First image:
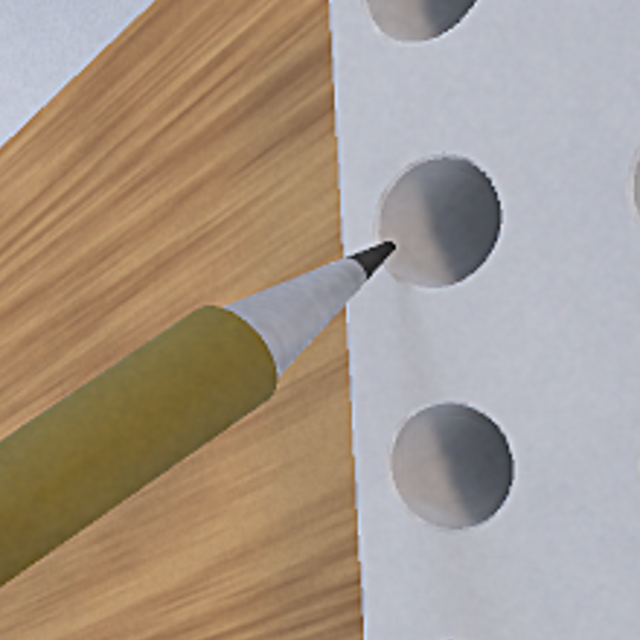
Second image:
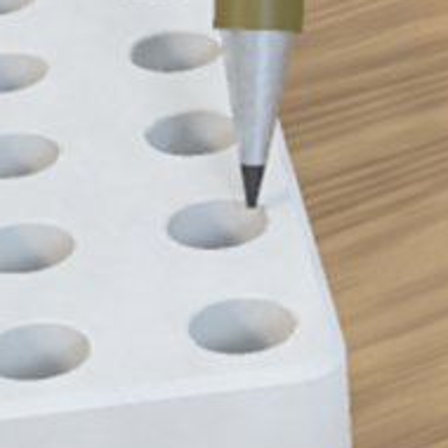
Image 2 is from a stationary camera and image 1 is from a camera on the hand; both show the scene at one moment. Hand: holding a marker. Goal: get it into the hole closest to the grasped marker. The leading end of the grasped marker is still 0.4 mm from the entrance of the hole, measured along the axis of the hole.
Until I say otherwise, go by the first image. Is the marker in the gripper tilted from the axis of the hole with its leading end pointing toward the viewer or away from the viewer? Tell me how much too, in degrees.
toward, 7°
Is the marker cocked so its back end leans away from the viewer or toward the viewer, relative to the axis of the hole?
away
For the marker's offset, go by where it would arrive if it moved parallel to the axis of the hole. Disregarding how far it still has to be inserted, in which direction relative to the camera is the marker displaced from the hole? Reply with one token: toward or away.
away
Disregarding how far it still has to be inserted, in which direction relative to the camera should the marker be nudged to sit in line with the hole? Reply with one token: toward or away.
toward
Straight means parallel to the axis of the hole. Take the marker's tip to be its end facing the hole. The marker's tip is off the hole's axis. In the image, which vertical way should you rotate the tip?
Down
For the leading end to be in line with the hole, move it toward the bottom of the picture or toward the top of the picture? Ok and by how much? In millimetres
up, 2 mm
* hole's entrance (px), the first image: (434, 223)
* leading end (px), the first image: (390, 245)
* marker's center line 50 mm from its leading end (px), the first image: (53, 476)
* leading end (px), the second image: (251, 208)
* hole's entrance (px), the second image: (217, 221)
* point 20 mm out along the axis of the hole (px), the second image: (206, 93)
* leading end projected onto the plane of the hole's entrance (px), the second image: (251, 211)
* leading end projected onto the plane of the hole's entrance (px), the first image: (393, 245)
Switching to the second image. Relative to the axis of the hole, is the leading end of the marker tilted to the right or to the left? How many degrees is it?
left, 7°
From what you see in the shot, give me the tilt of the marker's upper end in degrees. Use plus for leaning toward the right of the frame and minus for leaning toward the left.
7°
